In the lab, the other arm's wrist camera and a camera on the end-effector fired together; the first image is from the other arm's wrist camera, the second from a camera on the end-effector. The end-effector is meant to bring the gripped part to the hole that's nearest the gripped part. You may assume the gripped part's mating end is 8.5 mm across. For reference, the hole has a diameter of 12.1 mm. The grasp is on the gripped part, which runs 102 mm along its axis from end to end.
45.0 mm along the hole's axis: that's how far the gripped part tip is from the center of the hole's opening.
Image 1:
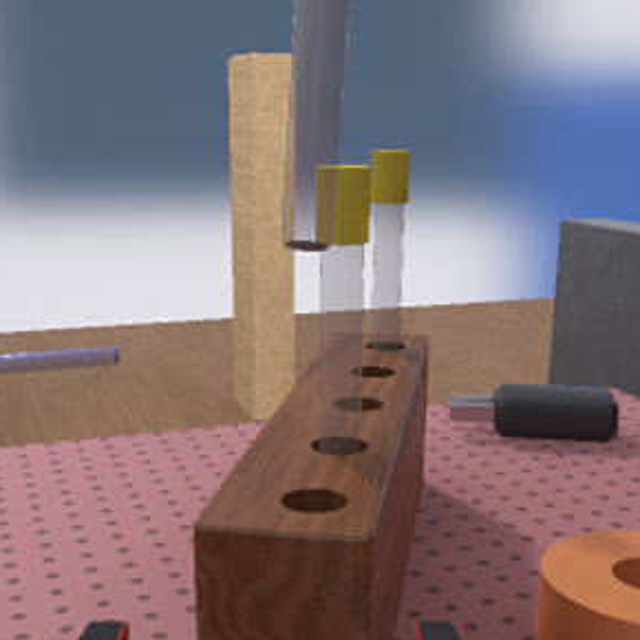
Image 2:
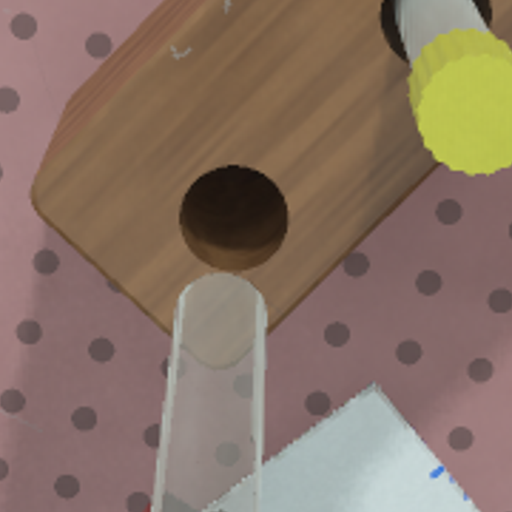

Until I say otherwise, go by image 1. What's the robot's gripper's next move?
Tilt the gripped part's tail end 4° left and 6° away from the camera, pivoting on its tip. Move the gripped part 1.5 mm right. Then push it straight in.

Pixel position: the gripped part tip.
[306, 245]

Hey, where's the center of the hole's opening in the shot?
[313, 500]

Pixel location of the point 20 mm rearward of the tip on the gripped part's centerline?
[314, 121]

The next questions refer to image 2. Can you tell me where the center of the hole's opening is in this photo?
[234, 218]

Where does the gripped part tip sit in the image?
[221, 311]

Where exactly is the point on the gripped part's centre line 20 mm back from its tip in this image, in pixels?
[214, 402]

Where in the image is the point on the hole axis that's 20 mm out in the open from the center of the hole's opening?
[231, 263]

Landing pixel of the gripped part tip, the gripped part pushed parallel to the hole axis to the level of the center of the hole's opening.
[229, 202]

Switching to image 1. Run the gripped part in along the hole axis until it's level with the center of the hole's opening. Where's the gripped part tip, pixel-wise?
[305, 497]

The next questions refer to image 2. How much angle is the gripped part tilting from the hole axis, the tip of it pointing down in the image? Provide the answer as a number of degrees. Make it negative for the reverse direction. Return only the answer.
-7

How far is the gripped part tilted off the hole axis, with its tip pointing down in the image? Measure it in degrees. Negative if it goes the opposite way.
-7
